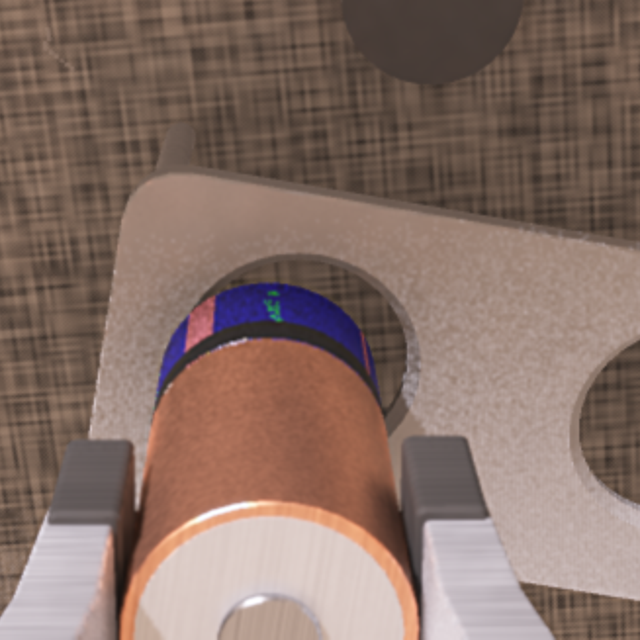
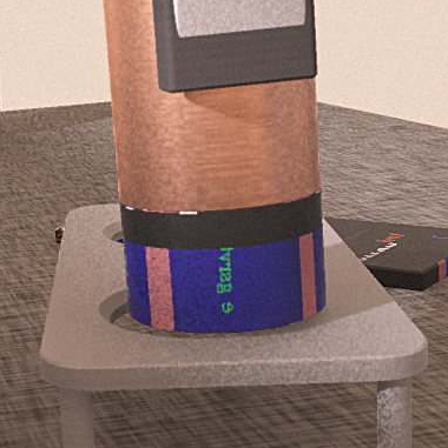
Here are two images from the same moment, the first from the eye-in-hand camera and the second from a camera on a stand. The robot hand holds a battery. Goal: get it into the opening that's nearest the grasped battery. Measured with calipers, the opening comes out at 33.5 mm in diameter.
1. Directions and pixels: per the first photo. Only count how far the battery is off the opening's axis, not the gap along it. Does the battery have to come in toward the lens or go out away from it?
in
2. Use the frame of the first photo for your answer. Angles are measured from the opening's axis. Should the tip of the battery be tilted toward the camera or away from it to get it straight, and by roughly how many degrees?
Toward the camera, 2°
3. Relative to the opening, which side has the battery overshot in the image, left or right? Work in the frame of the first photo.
Left
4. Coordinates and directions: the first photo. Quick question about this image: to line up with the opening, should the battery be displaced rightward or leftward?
It should be displaced rightward.
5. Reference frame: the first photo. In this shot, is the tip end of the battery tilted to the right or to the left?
It's tilted to the left.
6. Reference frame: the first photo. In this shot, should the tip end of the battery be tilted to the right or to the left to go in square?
It should be tilted to the right.
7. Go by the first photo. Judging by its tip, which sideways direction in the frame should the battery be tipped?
Right
